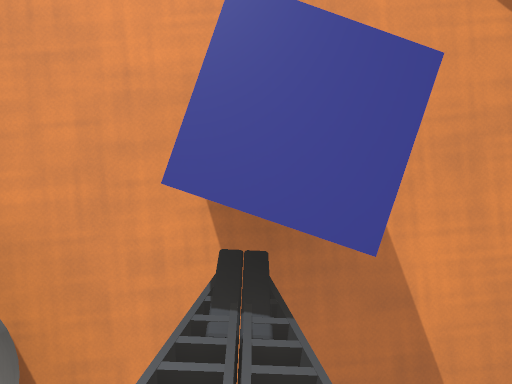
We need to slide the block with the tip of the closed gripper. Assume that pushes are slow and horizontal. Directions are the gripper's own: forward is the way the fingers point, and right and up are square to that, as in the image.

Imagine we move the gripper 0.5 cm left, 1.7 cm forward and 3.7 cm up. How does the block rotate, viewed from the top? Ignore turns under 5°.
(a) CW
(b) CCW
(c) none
a

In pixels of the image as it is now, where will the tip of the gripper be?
[233, 146]

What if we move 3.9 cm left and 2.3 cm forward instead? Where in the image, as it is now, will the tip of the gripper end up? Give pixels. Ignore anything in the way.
[141, 232]
